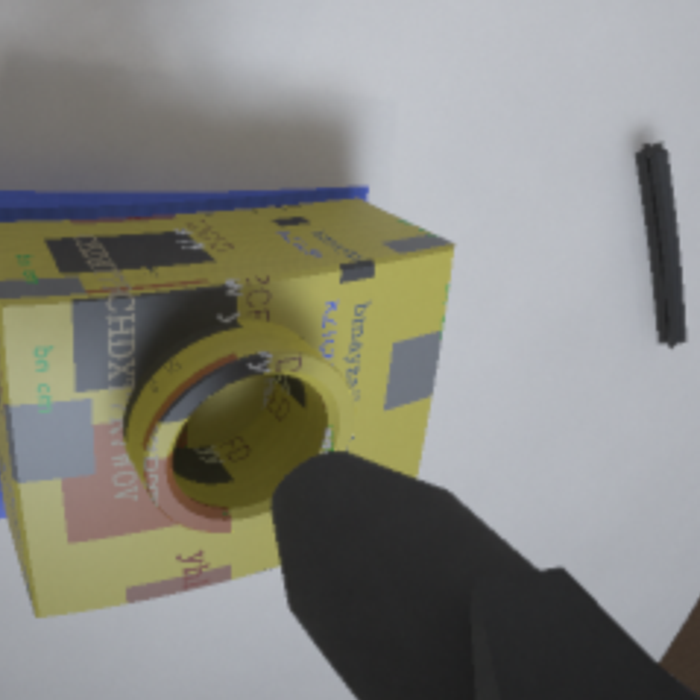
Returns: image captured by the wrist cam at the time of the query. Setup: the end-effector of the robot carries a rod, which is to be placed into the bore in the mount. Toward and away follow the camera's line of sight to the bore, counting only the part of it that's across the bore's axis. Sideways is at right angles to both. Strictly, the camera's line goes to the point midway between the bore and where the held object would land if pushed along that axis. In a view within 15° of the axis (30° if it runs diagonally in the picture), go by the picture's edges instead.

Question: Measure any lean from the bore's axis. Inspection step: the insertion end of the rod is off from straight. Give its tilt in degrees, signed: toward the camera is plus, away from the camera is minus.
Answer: 5°

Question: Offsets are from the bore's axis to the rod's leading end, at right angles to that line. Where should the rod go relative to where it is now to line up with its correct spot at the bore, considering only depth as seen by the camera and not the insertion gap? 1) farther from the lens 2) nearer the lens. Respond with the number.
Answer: 1

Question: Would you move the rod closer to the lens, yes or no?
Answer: No

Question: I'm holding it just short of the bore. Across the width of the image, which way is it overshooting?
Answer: To the right.

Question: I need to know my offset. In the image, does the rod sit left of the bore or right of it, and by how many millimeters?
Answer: Right of it, 3 mm
